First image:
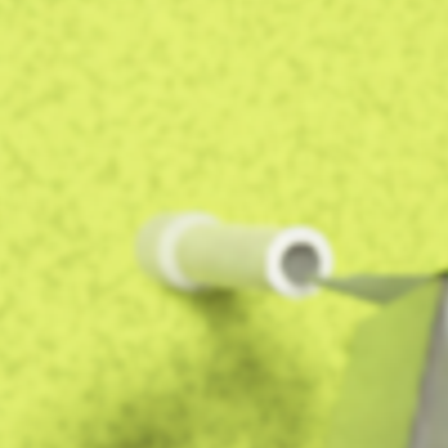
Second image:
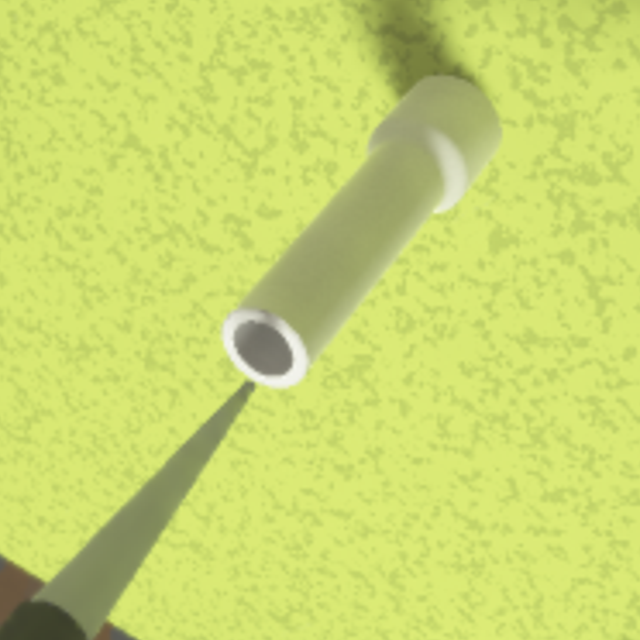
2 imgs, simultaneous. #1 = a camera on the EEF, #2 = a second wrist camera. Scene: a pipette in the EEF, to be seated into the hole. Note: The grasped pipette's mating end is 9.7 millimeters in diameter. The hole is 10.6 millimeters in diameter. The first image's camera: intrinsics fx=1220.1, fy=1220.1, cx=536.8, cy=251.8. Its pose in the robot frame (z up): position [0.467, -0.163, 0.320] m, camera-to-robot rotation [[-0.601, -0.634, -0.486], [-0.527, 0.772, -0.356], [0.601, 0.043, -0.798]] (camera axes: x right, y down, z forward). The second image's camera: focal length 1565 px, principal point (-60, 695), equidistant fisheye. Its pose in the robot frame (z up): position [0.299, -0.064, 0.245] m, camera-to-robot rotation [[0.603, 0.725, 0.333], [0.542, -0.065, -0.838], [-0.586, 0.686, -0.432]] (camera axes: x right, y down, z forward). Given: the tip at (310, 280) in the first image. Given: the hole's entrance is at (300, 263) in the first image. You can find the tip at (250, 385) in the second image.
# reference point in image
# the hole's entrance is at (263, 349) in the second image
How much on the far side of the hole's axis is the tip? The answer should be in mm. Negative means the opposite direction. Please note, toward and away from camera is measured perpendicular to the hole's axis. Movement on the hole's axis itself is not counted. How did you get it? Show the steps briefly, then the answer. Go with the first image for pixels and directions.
The first image: tip at (310, 280), hole at (300, 263)
The second image: tip at (250, 385), hole at (263, 349)
Let g be the gap along the axis, d the offset away from the first image's camera, and s the offset downward in the first image
s ≈ 3.2 mm
In the first image it looks 2.4 mm out along the axis: 0.44 g + 0.9 d - 0.01 s = 2.4
In the second image it looks 5.3 mm out along the axis: 0.73 g + 0.12 d - 0.67 s = 5.3
Solving: g = 10.6 mm, d = -2.5 mm
Answer: -2.5
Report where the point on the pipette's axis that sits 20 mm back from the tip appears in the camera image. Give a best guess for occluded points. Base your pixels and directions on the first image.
(355, 286)
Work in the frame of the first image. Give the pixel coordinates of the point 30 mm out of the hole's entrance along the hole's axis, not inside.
(368, 270)
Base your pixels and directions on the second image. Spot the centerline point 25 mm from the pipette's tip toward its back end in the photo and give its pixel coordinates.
(166, 489)
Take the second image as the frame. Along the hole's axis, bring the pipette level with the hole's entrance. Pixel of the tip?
(283, 345)
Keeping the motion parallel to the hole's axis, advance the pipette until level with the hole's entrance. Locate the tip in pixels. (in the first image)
(288, 276)
